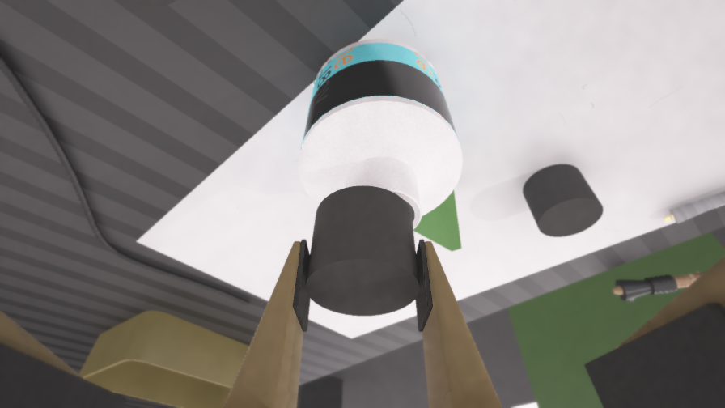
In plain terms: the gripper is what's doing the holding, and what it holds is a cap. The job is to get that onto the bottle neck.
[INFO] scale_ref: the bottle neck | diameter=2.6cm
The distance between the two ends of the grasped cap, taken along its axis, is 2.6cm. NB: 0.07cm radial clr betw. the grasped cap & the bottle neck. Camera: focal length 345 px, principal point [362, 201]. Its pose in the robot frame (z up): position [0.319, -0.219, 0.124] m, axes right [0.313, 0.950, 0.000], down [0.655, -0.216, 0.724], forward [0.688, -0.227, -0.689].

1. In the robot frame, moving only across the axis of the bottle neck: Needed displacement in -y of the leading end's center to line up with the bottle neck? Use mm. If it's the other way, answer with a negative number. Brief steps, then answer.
Move right ≈ 6.1 mm, along [0.28, 0.96, 0.00]
Move away from the camera ≈ -0.1 mm, along [0.96, -0.28, 0.00]
y: 6.1 × 0.96 + -0.1 × -0.28 = 5.9 mm
Final answer: -5.9
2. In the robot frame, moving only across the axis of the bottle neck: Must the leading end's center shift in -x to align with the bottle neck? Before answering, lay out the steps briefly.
Move right ≈ 6.1 mm, along [0.28, 0.96, 0.00]
Move away from the camera ≈ -0.1 mm, along [0.96, -0.28, 0.00]
x: 6.1 × 0.28 + -0.1 × 0.96 = 1.6 mm
Final answer: no
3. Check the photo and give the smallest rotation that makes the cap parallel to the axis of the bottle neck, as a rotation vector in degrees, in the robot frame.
[-1, 0, 0]
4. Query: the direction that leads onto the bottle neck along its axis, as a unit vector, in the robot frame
[0.00, 0.00, -1.00]
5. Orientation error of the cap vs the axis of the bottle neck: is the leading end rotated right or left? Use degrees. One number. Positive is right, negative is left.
1
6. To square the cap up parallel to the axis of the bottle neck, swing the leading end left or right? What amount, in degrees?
1° left
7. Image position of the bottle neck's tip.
[382, 217]
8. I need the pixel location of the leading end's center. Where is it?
[363, 219]
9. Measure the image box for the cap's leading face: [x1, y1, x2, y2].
[316, 185, 411, 247]
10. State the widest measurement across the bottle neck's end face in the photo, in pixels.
76
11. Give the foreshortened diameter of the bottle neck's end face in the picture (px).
50
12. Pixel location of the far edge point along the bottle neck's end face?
[382, 240]
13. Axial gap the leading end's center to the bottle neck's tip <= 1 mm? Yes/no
yes
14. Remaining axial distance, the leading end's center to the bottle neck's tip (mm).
0.4 mm
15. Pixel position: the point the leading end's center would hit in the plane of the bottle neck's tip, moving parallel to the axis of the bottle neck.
[363, 218]
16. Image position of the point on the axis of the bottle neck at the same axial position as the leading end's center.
[382, 218]
